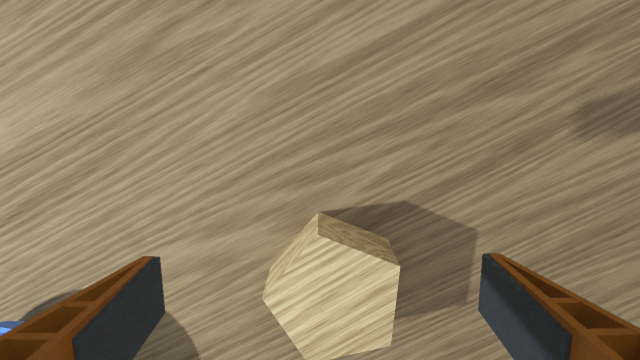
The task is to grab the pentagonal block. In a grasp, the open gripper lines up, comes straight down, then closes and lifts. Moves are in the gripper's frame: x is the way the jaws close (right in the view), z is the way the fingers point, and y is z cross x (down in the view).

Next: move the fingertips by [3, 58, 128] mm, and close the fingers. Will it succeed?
Yes.

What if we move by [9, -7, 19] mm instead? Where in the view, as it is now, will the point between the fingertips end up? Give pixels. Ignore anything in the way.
[350, 235]

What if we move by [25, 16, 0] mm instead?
[410, 336]

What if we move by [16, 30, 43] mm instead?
[362, 305]

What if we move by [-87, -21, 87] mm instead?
[134, 158]
